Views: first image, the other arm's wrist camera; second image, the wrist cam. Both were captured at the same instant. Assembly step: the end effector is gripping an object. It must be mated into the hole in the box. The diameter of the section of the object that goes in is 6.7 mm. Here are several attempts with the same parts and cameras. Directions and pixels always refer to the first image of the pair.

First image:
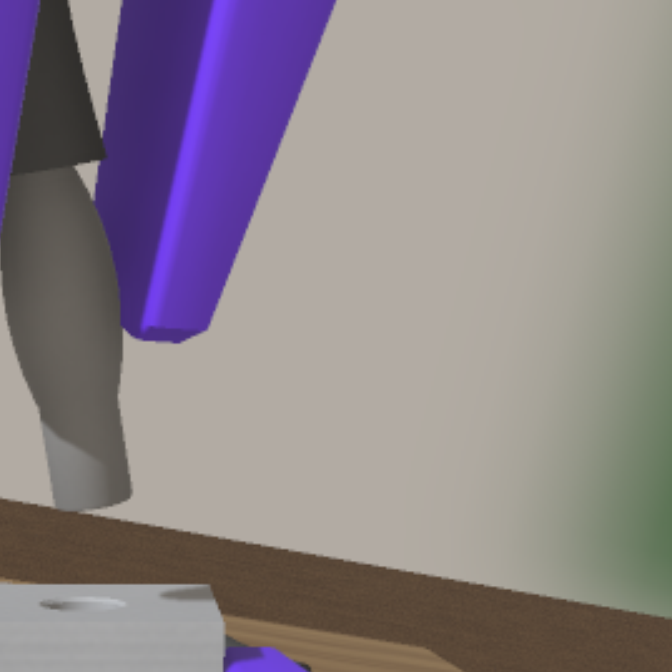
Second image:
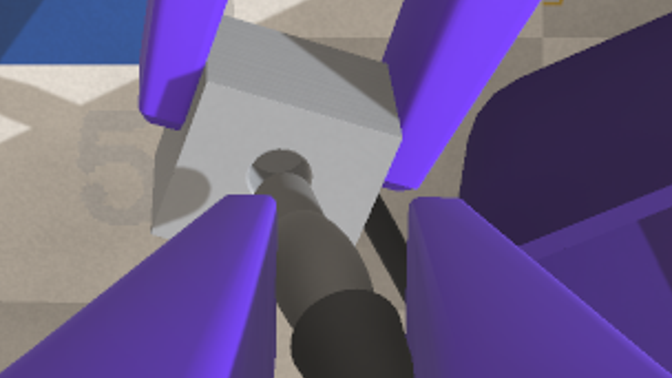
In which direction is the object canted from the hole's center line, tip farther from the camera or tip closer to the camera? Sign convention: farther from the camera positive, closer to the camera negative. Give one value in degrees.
6
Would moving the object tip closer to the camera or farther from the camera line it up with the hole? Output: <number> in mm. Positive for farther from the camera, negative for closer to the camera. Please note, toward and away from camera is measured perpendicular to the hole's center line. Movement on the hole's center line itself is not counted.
2.6
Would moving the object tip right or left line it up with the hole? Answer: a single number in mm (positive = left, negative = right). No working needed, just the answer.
1.0
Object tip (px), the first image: (93, 501)
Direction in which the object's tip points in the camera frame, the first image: [0.15, 0.96, 0.24]

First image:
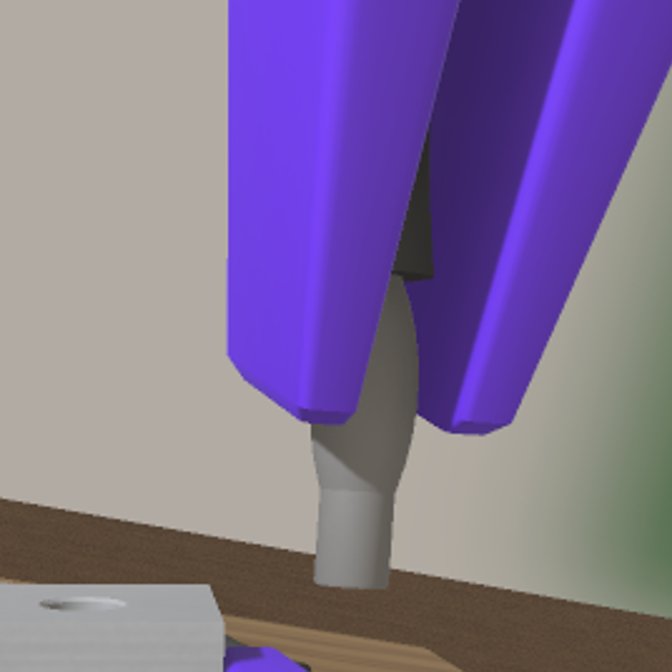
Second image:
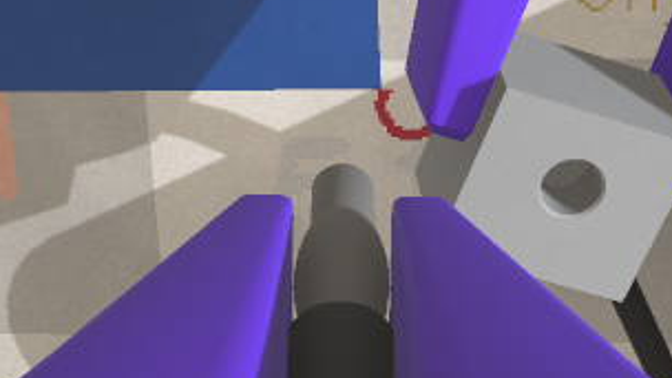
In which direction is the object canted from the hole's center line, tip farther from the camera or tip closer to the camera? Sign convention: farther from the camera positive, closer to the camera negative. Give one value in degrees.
-5
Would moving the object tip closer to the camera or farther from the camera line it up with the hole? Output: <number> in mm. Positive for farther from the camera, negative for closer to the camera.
-9.0
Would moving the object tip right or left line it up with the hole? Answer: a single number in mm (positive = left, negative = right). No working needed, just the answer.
23.7
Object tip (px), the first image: (350, 586)
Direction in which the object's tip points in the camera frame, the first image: [-0.06, 1.00, 0.05]

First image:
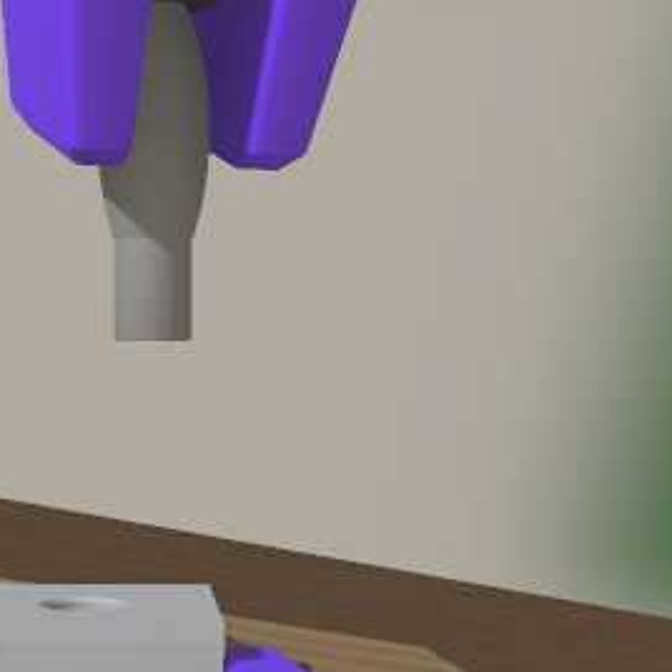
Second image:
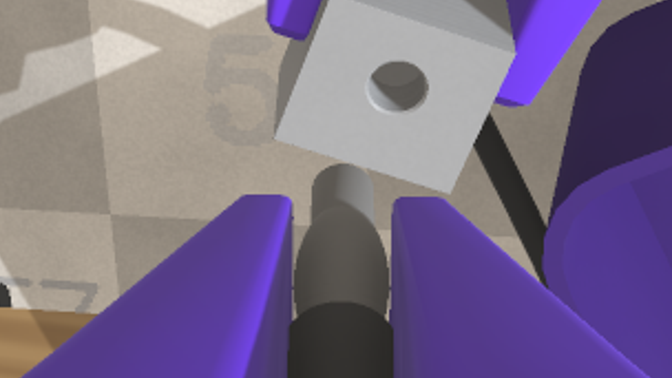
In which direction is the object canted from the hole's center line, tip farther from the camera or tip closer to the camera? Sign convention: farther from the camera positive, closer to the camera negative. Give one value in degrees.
0
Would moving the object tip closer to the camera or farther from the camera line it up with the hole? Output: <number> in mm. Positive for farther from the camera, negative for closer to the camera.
-2.1
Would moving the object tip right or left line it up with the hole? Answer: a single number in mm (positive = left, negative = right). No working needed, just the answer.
6.0
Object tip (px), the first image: (152, 340)
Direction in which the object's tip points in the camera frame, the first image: [0.00, 0.99, 0.14]
